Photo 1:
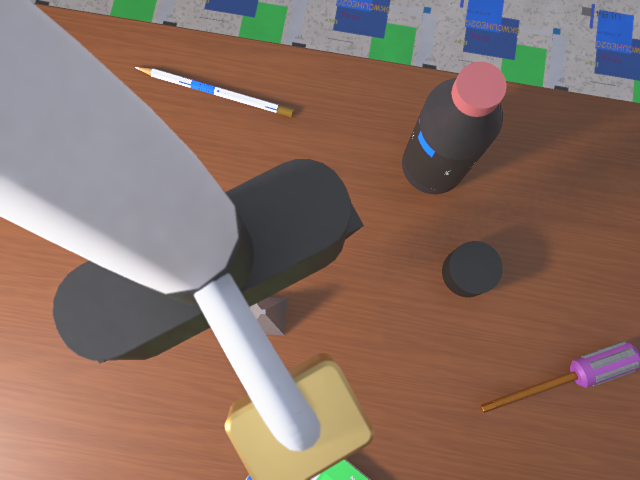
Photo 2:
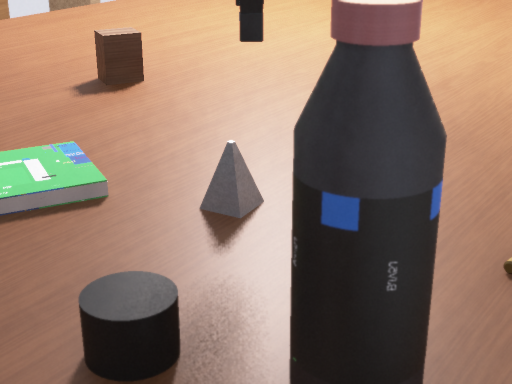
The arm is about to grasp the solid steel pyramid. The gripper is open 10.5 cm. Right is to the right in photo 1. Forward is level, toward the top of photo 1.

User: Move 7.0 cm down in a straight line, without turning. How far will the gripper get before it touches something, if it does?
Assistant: All the way
